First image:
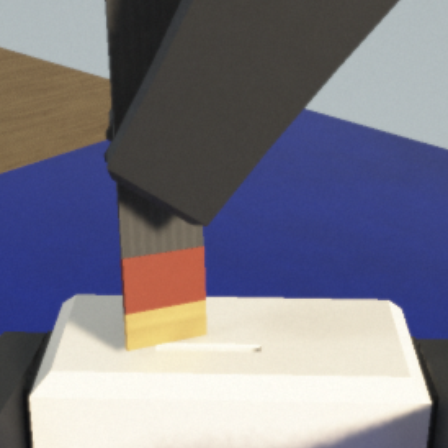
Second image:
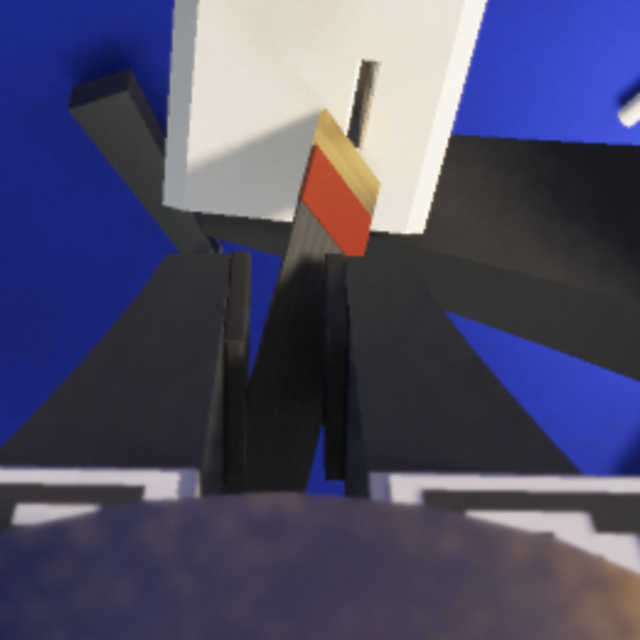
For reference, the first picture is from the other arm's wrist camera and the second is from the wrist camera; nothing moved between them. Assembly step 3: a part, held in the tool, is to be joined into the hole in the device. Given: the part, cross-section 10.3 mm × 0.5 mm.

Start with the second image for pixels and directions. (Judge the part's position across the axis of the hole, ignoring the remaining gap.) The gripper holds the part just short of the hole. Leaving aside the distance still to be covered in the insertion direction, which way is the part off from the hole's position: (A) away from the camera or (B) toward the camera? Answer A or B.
A
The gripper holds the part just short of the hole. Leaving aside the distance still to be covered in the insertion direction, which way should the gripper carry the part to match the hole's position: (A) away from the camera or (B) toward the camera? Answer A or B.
B
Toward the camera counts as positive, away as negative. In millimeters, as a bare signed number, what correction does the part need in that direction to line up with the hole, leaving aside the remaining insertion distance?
4.6
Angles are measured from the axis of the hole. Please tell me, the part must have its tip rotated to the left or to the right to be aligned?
To the left.
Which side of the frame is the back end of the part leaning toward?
Left
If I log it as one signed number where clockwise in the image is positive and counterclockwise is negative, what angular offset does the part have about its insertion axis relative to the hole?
-35.8°
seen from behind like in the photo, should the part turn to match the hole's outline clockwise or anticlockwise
clockwise
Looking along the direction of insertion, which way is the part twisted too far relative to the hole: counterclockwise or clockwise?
counterclockwise
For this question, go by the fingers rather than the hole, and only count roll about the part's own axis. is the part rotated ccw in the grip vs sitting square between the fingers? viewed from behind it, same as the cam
yes
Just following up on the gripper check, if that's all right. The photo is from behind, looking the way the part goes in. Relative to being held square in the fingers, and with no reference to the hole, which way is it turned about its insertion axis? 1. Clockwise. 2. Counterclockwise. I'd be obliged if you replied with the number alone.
2
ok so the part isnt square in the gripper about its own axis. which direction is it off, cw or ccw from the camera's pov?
ccw
